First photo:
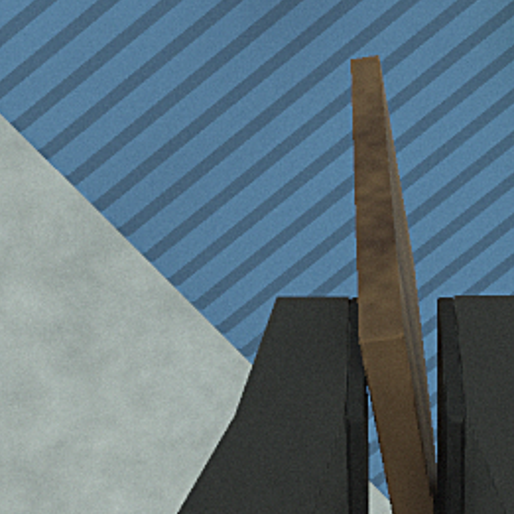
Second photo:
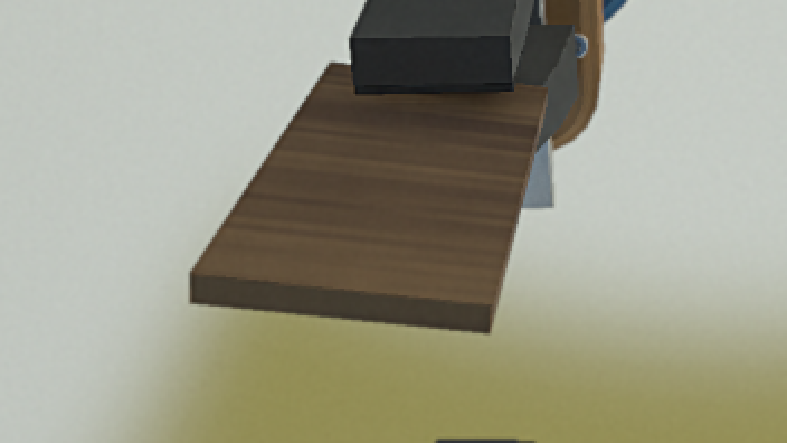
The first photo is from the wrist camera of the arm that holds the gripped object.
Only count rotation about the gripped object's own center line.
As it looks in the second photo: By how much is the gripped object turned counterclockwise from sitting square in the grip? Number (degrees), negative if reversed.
-8
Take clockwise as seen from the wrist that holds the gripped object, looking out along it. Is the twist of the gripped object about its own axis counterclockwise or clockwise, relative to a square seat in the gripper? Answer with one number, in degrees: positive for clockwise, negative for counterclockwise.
-8
